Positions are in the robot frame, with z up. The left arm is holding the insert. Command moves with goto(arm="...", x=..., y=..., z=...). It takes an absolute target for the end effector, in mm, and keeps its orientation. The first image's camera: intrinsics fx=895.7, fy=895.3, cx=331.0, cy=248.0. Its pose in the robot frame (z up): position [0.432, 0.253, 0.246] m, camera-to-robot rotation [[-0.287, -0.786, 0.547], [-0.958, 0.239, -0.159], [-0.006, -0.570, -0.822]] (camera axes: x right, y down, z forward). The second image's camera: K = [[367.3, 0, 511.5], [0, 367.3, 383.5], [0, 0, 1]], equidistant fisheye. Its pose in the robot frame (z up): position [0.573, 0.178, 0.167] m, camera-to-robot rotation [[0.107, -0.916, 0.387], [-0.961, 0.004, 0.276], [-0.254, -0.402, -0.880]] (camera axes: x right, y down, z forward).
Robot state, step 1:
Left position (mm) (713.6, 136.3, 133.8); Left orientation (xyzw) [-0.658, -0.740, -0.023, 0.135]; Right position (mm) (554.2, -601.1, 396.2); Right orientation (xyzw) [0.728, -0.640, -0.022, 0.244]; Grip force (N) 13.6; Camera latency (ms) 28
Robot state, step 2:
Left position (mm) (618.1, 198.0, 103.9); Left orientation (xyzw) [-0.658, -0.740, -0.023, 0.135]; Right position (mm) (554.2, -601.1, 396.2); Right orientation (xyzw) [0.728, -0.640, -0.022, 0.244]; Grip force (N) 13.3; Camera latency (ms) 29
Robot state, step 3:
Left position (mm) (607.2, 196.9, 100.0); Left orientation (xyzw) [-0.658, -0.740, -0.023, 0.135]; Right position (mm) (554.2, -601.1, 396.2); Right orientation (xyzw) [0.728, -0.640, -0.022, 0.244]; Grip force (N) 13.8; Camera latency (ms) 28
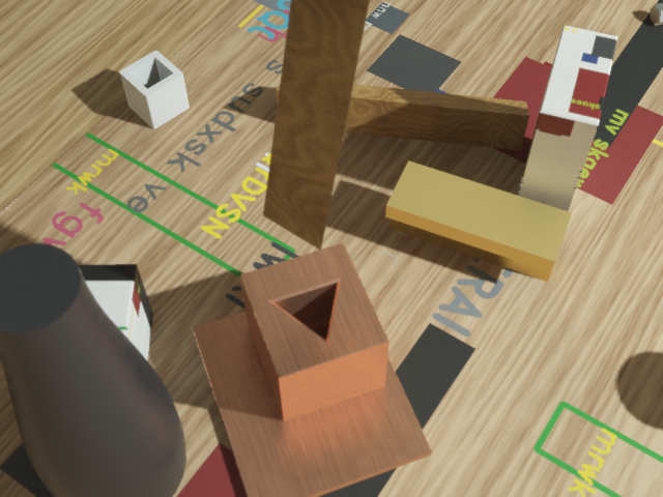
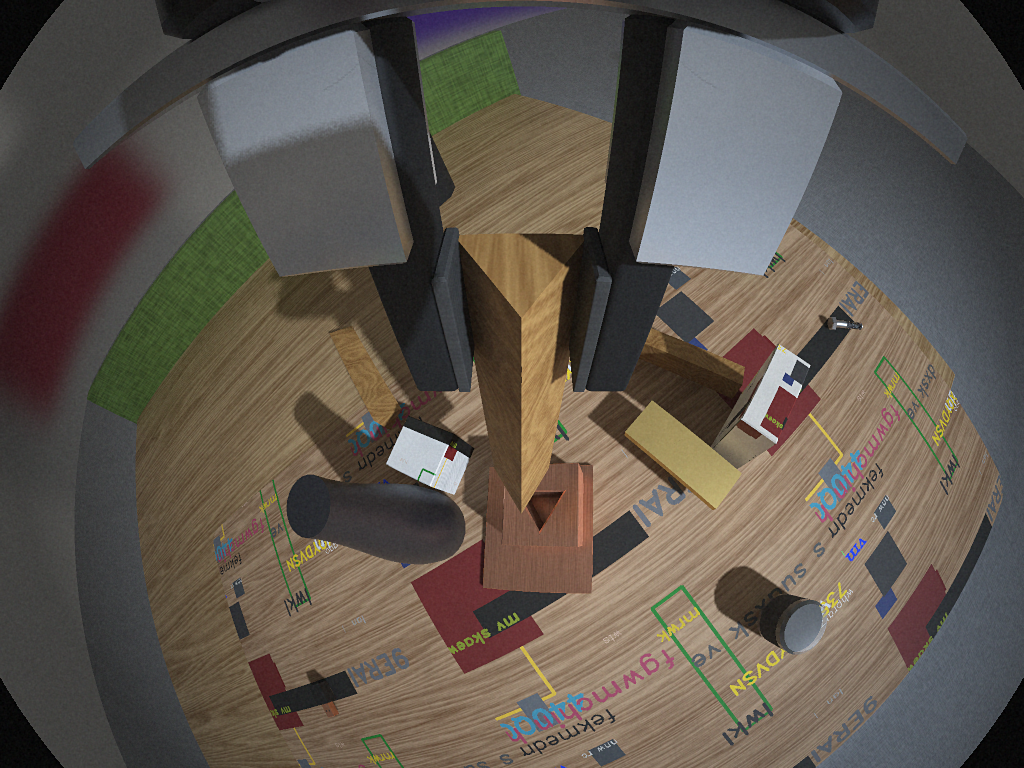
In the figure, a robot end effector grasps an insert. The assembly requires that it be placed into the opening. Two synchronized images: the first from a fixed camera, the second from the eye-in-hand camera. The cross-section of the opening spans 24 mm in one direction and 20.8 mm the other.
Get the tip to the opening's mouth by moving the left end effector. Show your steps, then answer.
Now at (607.2, 196.9, 100.0)
Move by (-4.9, -0.3, -42.9)
x: 607.2 - 4.9 = 602.3
y: 196.9 - 0.3 = 196.6
z: 100.0 - 42.9 = 57.1
Answer: goto(arm="left", x=602.3, y=196.6, z=57.1)

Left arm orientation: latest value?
[-0.658, -0.740, -0.023, 0.135]

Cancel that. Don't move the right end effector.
goto(arm="right", x=554.2, y=-601.1, z=396.2)
